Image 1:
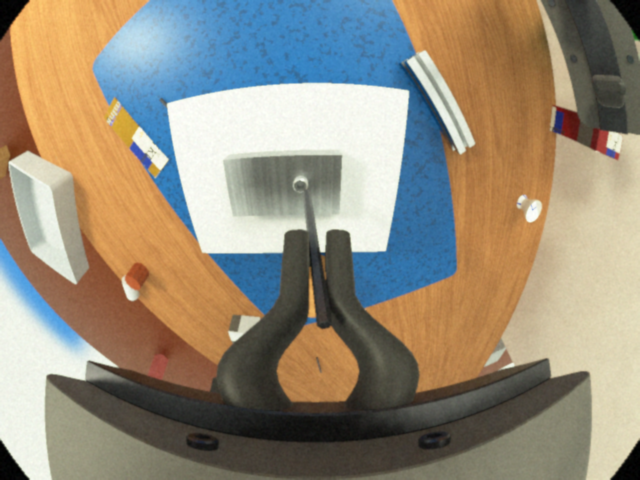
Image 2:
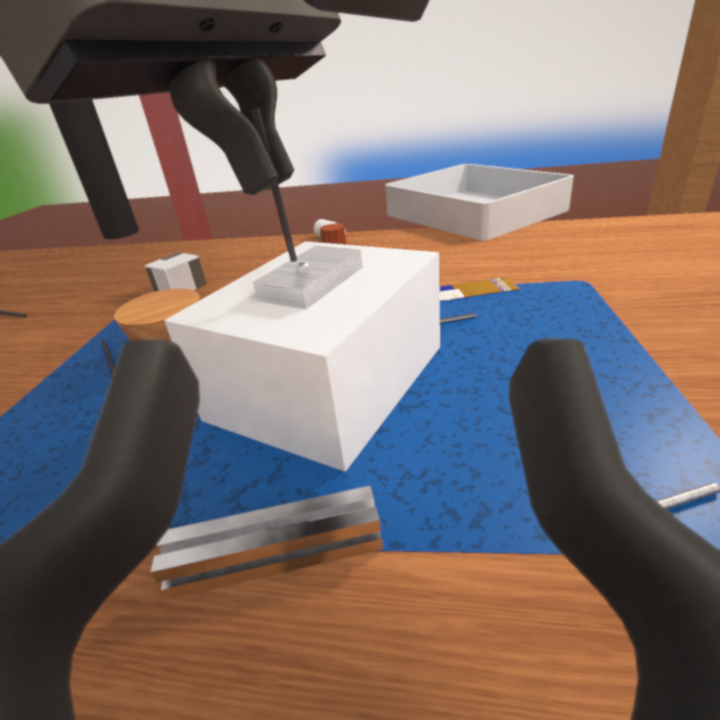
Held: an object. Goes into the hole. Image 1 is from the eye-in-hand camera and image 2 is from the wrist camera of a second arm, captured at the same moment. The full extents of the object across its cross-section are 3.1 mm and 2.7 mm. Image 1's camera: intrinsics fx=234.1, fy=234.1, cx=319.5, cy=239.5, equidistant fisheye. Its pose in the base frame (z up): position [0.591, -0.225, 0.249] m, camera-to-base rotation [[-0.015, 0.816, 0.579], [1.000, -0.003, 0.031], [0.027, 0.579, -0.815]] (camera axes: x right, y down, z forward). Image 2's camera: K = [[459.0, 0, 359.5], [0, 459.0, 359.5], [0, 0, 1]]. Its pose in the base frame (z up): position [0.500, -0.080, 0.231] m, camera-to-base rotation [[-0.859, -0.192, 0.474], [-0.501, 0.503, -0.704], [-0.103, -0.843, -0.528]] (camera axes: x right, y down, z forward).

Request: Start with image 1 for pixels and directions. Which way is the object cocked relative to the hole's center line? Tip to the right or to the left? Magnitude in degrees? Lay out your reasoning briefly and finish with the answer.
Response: Tip at (306, 192)
50 mm back along its center line: (319, 290)
If it were straight, that would be at (301, 288)
The difference has a component of 18.2 px to the right
At about 4.65 px/mm, that's 18.2 / 4.65 = 3.9 mm
Its rear end leans asin(3.9 / 50) = 4° that way, so its tip points to the left
Answer: left, 4 deg
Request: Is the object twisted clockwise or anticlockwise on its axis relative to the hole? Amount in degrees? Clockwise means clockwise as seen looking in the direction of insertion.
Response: Hard to tell from this view: somewhere between 38 deg clockwise and 5 deg clockwise. I'd look again from closer, or from another side.
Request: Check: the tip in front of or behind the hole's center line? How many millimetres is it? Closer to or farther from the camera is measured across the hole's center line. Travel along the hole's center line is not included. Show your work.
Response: Image 1: tip at (306, 192), hole at (300, 186)
Image 2: tip at (294, 260), hole at (301, 263)
Let g be the gap along the axis, d the offset away from image 1's camera, and s the offset to the right in image 1
s ≈ 2.7 mm
In image 1 it looks 2.1 mm out along the axis: 0.38 g + 0.92 d - 0.04 s = 2.1
In image 2 it looks 1.7 mm out along the axis: 0.94 g + 0.24 d - 0.23 s = 1.7
Solving: g = 2.1 mm, d = 1.5 mm
Answer: behind, 1.5 mm
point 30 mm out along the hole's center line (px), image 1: (295, 226)
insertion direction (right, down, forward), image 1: [-0.03, -0.58, 0.82]
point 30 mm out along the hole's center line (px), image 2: (288, 193)
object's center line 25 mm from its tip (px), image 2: (279, 203)
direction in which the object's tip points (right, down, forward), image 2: [0.15, 0.80, 0.57]
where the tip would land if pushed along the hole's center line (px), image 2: (294, 265)
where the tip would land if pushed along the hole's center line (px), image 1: (306, 190)
